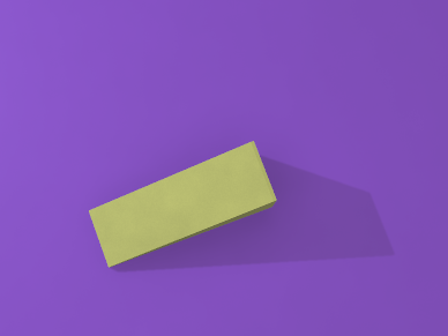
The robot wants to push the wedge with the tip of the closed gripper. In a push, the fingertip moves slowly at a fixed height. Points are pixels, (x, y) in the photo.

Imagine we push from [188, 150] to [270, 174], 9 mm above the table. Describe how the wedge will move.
It slides, and turns clockwise by about 20° (seen from above).
